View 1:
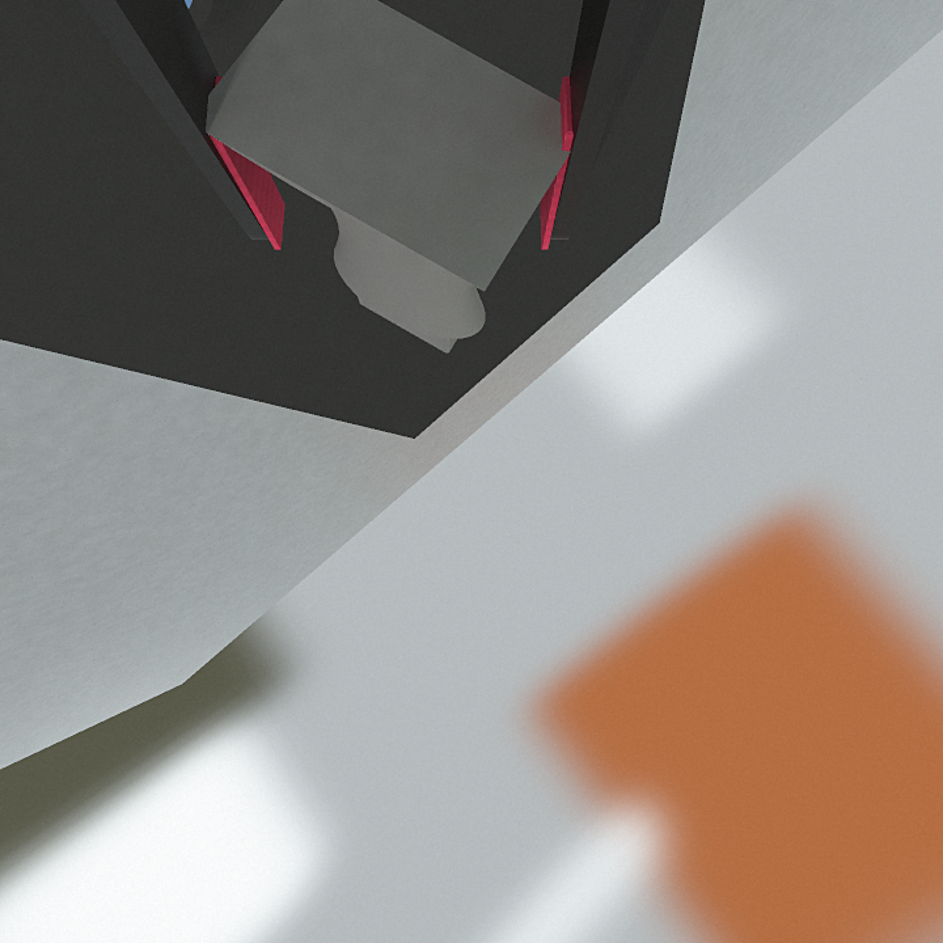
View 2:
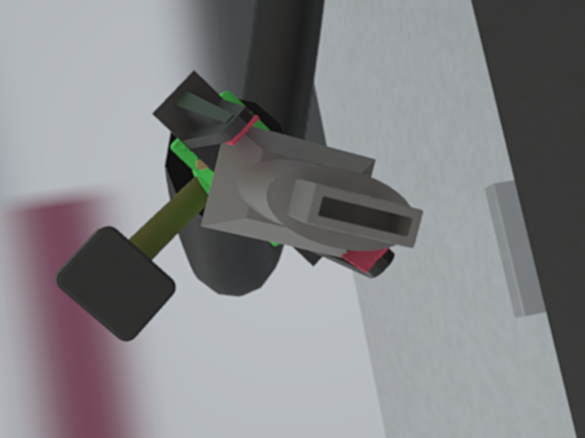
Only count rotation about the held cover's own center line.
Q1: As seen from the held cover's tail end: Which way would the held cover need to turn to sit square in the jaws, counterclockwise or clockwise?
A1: counterclockwise

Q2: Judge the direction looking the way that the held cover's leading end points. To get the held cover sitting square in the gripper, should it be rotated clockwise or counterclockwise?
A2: counterclockwise

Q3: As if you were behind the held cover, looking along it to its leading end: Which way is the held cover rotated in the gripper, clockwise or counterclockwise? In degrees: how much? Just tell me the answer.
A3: 30° clockwise

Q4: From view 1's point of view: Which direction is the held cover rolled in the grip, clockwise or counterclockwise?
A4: clockwise
